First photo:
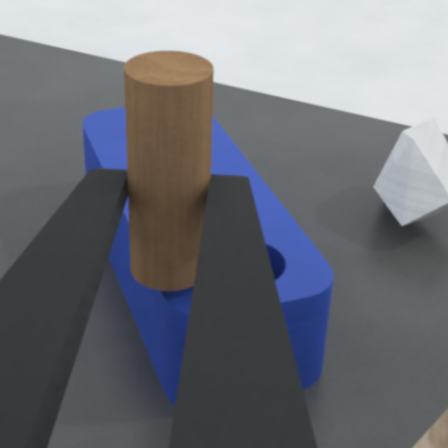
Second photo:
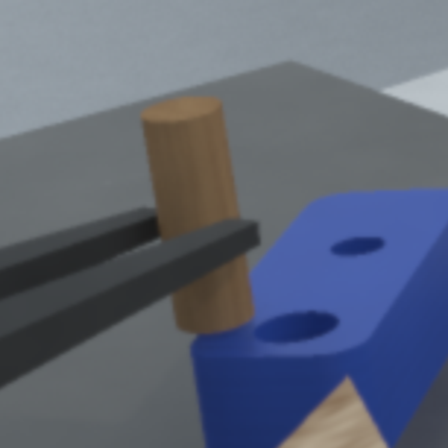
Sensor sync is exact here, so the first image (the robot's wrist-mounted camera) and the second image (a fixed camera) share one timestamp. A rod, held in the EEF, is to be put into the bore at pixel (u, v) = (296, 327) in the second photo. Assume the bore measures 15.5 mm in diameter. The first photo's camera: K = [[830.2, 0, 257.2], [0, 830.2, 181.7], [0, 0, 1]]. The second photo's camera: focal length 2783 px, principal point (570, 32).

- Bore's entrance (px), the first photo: (245, 262)
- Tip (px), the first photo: (169, 266)
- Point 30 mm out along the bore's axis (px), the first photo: (253, 122)
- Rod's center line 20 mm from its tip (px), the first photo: (169, 173)
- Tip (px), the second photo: (215, 318)
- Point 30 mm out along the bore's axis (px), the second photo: (273, 168)
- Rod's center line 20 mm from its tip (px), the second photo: (198, 214)
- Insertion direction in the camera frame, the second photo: [0.11, 0.96, 0.26]
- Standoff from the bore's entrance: 2.1 mm
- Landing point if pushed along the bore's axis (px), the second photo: (217, 328)
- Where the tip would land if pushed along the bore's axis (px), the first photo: (169, 275)
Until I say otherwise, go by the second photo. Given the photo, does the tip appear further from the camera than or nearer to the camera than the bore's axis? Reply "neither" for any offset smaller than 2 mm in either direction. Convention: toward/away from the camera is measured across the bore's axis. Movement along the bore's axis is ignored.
Further
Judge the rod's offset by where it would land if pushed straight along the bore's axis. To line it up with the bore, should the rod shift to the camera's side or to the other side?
the camera's side
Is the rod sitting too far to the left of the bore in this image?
Yes
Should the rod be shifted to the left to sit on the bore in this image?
No
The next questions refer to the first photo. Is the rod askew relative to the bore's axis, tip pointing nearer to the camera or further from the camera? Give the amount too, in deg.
1 degree further
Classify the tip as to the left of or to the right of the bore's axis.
Left
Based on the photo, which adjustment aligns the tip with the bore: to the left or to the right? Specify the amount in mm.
14.3 mm right
